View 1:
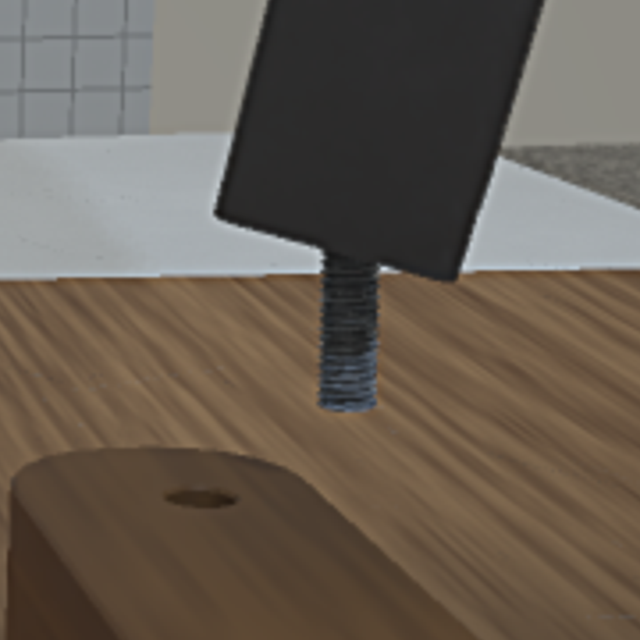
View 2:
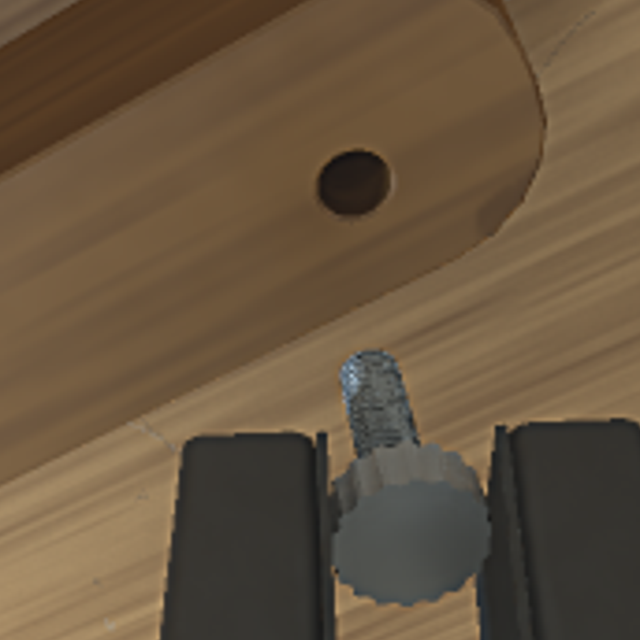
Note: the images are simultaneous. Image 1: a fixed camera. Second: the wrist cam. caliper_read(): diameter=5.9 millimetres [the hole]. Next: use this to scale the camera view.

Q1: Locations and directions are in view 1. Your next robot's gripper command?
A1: Shift the held screw 11.6 mm to the left and 1.5 mm further from the camera. Then push it straight in.
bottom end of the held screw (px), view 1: x=346, y=405
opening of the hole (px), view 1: x=200, y=496
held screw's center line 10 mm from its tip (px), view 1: x=349, y=288
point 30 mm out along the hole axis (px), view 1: x=217, y=148
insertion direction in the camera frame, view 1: [0.00, 0.97, 0.26]
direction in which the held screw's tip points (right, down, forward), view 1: [0.03, 0.97, 0.24]
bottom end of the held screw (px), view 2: x=369, y=373
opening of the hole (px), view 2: x=355, y=186
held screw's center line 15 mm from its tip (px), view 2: x=397, y=485
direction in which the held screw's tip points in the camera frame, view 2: [-0.06, -0.70, 0.72]
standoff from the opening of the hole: 9.1 mm
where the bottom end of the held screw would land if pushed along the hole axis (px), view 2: x=354, y=309
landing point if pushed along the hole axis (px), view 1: x=340, y=510
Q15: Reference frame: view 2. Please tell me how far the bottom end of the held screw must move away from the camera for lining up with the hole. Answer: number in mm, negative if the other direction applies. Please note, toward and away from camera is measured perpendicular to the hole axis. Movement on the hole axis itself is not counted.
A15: -11.5
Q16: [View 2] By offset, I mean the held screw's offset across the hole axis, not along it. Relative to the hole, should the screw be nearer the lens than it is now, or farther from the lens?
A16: Nearer
